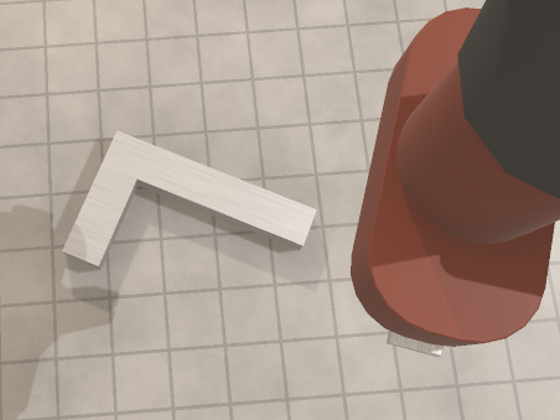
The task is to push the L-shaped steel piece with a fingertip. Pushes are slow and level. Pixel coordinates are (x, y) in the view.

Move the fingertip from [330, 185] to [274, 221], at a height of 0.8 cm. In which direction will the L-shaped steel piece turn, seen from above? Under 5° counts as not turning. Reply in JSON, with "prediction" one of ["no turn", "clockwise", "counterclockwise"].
{"prediction": "clockwise"}
